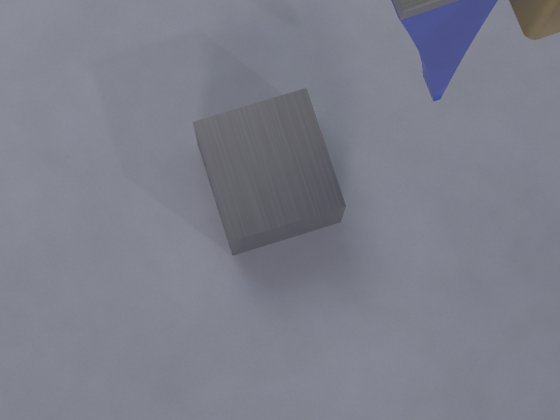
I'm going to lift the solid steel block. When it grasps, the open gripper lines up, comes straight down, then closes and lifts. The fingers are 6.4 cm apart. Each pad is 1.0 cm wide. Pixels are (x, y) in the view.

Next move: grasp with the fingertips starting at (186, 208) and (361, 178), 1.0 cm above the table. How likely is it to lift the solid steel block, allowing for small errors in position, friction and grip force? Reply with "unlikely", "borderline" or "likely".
likely
